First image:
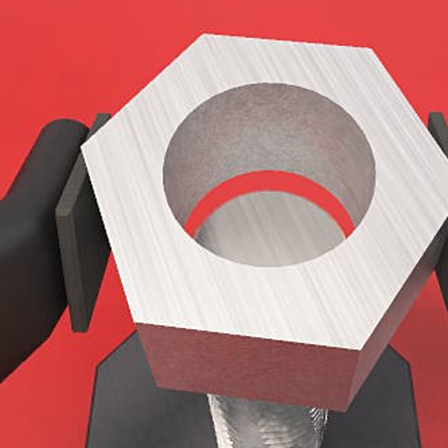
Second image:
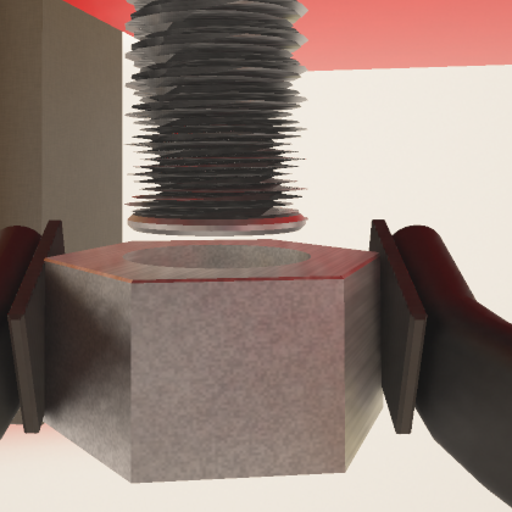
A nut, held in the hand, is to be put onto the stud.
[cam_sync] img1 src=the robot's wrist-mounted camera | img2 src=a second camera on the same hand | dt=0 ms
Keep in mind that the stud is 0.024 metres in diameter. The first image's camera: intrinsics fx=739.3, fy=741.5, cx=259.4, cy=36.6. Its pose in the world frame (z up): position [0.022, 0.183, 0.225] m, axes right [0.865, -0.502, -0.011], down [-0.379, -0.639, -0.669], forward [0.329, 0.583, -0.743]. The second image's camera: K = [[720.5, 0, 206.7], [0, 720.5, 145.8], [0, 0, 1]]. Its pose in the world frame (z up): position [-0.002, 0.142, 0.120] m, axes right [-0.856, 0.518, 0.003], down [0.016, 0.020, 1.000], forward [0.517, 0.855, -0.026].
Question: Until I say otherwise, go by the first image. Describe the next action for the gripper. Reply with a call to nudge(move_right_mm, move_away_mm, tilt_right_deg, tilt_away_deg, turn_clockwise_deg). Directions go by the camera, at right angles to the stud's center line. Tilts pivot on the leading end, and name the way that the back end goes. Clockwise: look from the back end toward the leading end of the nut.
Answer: nudge(0.0, -0.2, 0, 0, 0)
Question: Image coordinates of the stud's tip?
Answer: [269, 260]
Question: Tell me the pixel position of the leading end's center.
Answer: [269, 248]
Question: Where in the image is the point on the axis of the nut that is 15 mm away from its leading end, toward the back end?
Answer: [269, 190]
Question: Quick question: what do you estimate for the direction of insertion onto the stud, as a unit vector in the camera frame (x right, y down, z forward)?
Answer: [0.01, 0.67, 0.74]
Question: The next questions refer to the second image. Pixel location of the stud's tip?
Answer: [216, 228]
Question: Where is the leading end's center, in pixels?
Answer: [216, 255]
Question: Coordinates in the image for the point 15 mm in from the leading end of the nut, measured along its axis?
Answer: [217, 371]
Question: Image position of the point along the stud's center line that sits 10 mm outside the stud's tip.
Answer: [216, 305]
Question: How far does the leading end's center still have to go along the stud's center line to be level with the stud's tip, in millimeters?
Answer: 3.5 mm
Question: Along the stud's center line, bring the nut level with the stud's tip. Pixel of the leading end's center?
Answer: [216, 227]
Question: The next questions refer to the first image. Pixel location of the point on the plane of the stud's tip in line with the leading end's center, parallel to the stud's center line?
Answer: [269, 259]
